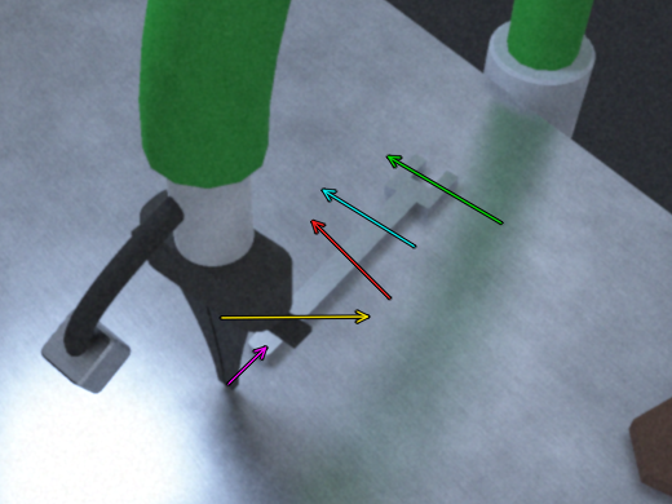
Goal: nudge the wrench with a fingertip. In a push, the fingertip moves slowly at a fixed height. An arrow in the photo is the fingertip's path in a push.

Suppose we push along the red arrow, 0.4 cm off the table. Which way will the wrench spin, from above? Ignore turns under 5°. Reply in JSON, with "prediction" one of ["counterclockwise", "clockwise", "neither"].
{"prediction": "clockwise"}
